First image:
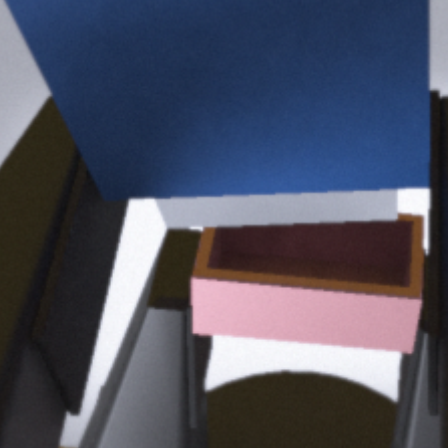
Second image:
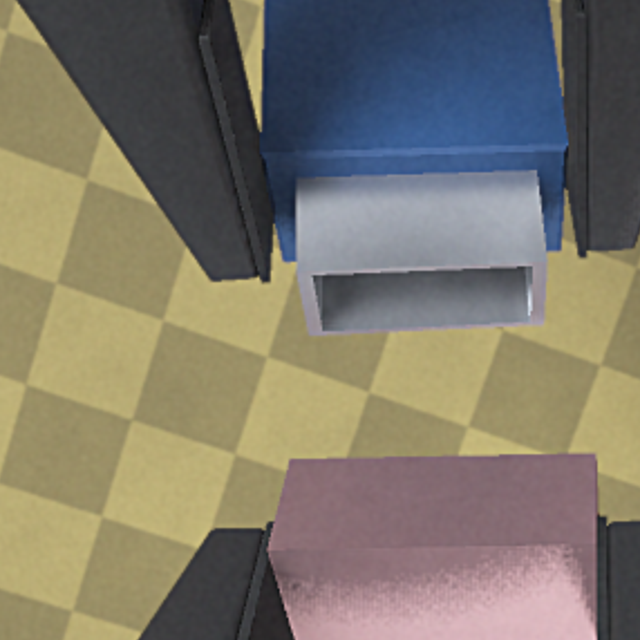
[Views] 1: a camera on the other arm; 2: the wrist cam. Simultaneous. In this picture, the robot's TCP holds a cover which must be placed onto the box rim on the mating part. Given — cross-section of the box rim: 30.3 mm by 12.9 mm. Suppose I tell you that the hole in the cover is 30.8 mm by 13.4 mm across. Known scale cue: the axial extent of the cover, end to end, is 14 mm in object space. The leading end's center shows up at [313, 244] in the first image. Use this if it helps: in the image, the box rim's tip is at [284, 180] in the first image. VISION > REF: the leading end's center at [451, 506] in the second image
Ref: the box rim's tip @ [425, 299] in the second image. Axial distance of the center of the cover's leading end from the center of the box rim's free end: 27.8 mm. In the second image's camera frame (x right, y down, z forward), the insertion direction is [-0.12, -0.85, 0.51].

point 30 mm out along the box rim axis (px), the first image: [304, 273]
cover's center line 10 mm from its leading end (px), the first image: [310, 284]
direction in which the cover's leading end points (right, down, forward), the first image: [0.12, -0.74, -0.66]
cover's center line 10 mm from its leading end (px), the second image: [443, 571]
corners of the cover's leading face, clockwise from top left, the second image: [290, 457], [596, 451], [600, 552], [317, 558]
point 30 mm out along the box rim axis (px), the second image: [437, 508]
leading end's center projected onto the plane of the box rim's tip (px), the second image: [439, 317]
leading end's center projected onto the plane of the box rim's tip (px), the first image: [296, 155]

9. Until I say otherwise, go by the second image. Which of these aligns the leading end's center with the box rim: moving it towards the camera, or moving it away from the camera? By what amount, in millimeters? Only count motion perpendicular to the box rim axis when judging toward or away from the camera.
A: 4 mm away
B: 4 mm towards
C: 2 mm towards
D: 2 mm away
B

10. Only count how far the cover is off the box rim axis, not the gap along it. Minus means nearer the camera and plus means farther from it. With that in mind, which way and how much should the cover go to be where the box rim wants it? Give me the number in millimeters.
-4 mm

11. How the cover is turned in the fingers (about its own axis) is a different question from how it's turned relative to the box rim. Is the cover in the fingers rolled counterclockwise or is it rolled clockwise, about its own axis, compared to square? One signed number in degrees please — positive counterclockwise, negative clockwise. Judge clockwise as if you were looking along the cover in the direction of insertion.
0

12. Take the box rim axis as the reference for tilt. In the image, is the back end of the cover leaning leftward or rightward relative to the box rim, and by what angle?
Leftward, 7°

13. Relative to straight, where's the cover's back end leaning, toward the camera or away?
It's leaning toward the camera.

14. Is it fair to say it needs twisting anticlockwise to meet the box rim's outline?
No

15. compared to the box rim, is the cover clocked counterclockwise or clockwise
counterclockwise

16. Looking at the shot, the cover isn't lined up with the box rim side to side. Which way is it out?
Right

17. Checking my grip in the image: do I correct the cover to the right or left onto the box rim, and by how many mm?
Left, 2 mm
